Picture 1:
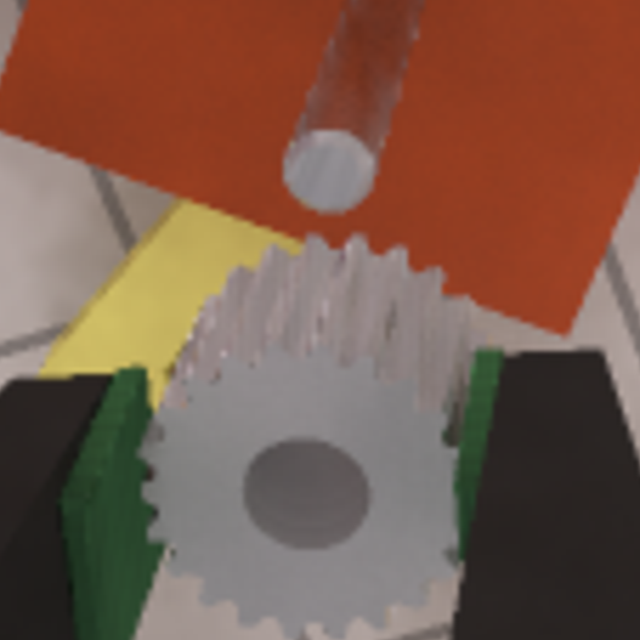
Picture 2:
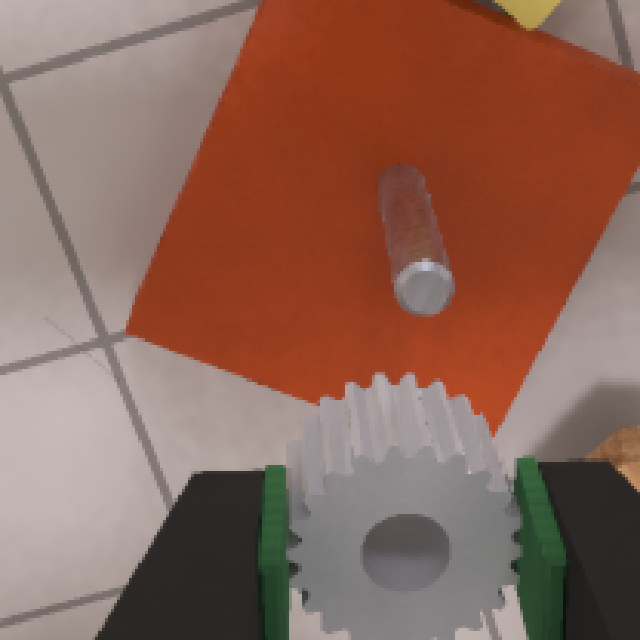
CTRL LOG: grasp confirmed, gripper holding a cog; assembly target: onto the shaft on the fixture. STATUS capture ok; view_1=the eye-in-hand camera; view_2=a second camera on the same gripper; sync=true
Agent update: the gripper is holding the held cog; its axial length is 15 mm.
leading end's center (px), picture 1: (343, 374)
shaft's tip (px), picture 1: (326, 176)
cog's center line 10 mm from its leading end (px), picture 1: (318, 454)
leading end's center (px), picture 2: (391, 470)
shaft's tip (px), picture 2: (425, 291)
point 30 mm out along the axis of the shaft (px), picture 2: (451, 400)
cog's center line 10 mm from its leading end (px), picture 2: (401, 524)
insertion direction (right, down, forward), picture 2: [-0.02, -0.27, 0.96]
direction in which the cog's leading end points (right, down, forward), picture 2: [-0.05, -0.25, 0.97]
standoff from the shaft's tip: 39.2 mm
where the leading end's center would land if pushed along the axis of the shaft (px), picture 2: (371, 313)
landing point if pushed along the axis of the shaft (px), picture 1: (406, 143)
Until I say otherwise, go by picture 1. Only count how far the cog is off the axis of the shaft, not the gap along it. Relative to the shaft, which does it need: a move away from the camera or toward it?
away
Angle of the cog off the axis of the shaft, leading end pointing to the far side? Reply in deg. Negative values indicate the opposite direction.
-1.5
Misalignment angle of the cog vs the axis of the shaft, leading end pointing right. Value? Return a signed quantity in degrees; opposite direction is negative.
+1.2
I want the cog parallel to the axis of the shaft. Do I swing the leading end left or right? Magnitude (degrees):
left, 1.2 deg
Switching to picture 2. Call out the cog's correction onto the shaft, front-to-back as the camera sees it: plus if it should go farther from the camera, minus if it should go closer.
-1.9 mm
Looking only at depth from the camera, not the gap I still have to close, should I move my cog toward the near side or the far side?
Toward the near side.
